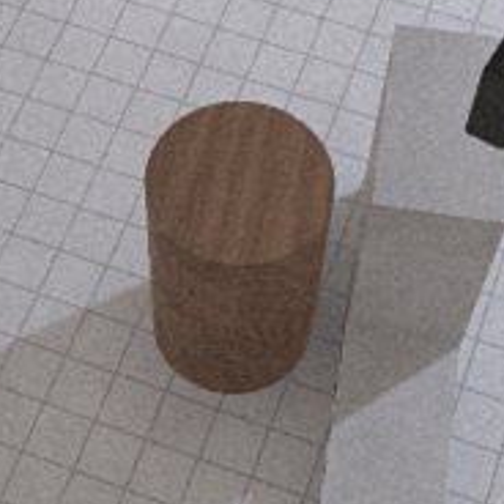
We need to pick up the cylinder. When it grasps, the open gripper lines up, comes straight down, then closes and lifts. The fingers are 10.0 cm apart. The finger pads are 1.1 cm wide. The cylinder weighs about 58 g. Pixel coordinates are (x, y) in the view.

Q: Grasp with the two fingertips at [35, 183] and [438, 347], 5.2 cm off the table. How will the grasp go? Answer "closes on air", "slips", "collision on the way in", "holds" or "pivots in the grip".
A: holds
